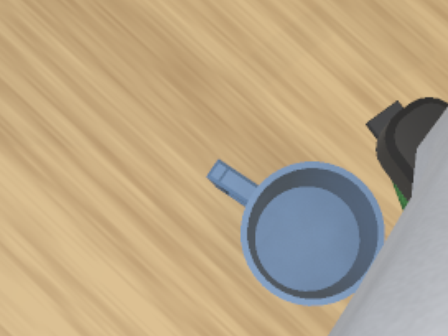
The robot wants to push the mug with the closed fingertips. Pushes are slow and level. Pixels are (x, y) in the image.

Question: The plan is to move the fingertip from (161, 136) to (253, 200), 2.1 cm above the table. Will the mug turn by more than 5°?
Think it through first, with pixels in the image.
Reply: In the image, it goes mostly right.
The center of mass is at (300, 230).
The push's line passes through the center of mass.
Pushing right, through the center of mass, slides it with almost no turn.
Answer: No.
